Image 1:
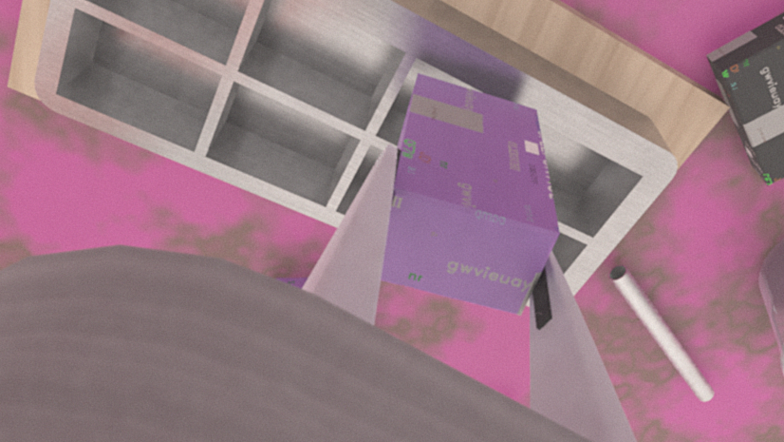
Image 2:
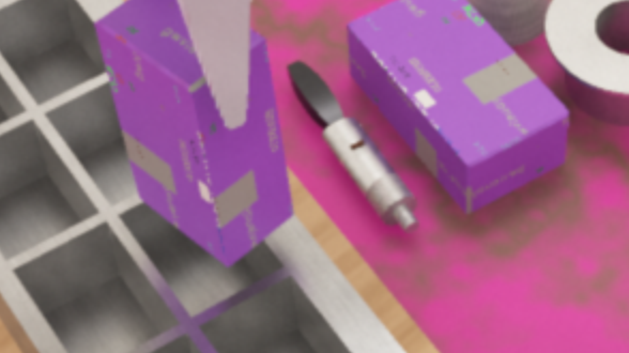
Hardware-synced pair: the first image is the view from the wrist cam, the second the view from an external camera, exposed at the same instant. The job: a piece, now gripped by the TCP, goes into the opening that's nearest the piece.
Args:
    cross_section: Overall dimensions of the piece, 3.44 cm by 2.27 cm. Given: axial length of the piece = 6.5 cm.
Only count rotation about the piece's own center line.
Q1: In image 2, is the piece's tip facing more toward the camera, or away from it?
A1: Away

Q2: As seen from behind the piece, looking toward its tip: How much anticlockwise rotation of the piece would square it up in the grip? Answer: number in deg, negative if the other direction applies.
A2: -19

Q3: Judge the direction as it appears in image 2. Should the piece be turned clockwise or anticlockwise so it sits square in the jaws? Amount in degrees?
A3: Clockwise, 19°
